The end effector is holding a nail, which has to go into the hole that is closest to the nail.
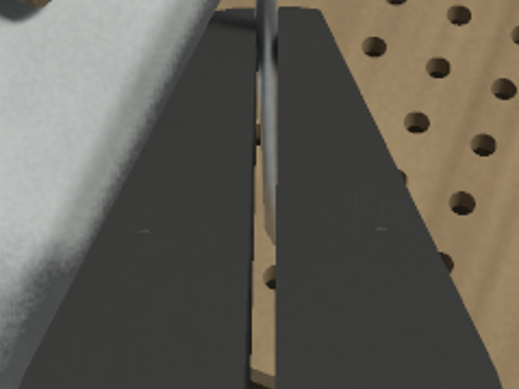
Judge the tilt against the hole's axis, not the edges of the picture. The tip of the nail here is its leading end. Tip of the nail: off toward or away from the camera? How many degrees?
Toward, 8°
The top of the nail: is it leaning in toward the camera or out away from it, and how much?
Out away from the camera, 8 degrees
